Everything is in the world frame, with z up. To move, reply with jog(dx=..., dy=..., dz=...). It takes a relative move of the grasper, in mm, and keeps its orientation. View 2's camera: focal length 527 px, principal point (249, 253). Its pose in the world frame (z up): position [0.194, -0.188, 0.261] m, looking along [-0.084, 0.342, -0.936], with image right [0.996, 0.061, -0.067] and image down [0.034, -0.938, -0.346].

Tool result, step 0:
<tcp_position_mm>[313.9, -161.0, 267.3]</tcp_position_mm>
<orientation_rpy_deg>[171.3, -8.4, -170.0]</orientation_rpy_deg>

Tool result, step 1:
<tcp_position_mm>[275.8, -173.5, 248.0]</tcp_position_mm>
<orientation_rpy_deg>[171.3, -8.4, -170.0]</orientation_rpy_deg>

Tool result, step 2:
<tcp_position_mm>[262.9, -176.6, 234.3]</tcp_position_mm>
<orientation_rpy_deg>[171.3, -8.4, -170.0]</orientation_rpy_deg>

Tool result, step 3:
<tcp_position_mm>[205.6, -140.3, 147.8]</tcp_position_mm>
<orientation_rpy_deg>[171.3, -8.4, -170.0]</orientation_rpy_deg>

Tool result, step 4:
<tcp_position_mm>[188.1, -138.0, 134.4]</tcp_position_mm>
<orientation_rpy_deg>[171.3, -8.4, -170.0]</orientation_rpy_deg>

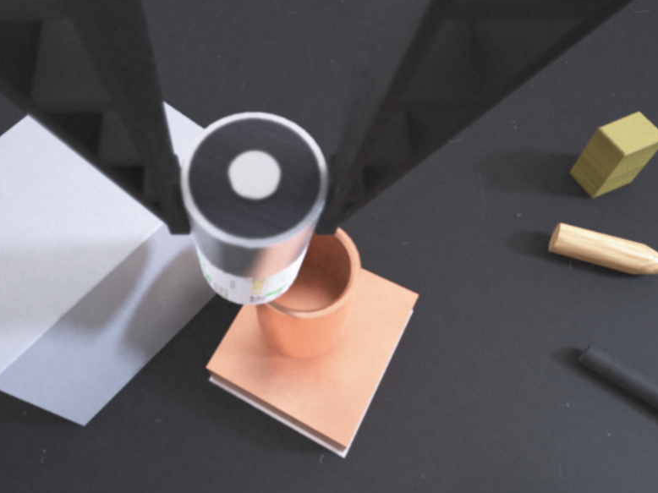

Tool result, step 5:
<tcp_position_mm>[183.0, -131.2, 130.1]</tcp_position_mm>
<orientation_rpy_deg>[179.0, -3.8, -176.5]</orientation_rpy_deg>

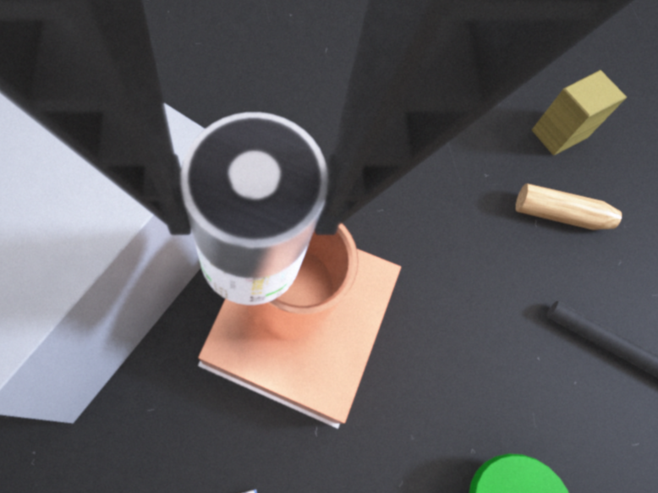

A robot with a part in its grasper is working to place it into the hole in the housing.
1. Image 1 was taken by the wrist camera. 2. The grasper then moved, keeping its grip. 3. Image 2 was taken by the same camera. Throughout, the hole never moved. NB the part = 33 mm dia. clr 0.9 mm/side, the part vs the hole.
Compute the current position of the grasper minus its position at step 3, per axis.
[-22.6, 9.1, -17.7]

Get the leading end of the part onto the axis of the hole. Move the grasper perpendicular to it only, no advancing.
jog(dx=18.3, dy=5.3, dz=-1.2)

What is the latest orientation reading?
[179.0, -3.8, -176.5]
